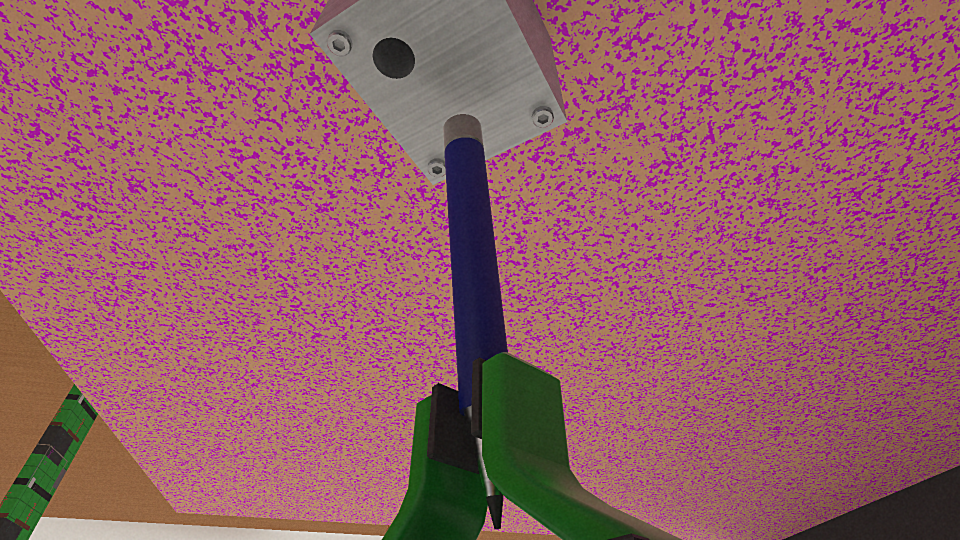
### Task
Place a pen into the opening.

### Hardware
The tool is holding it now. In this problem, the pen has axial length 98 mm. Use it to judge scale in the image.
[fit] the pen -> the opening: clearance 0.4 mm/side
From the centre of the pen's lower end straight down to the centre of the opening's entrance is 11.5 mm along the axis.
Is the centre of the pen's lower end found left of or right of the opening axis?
Right

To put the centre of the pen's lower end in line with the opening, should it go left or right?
Left

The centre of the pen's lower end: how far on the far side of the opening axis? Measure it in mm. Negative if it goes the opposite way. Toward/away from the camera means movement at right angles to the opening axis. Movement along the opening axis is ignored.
9.2

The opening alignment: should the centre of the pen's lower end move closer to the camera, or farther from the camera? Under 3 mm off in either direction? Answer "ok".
Closer

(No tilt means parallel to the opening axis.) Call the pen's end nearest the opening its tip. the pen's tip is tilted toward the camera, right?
yes

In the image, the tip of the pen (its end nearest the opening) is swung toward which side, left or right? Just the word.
left

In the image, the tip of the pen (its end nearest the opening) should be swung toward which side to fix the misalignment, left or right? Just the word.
right
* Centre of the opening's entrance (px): (393, 58)
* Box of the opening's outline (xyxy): [372, 37, 415, 78]
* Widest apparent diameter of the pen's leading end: 31 px
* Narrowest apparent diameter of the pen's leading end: 24 px
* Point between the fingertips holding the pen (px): (485, 384)
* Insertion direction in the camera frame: [0.00, -0.74, 0.68]
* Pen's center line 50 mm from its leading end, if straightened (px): (454, 261)
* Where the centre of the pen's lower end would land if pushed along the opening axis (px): (463, 104)
